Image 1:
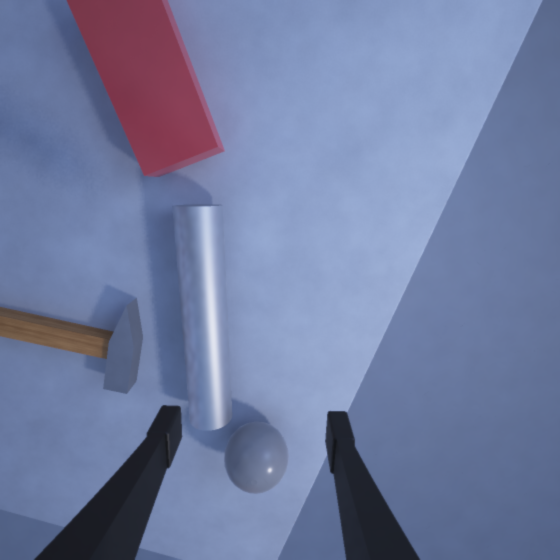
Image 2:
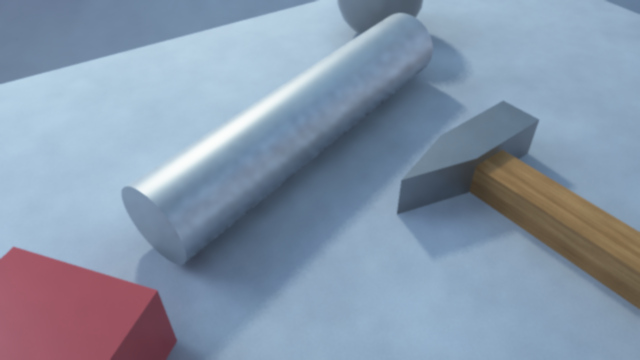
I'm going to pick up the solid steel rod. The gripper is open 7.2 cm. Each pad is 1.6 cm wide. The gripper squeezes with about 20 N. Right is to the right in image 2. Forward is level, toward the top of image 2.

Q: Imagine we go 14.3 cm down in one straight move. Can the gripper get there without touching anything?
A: No.
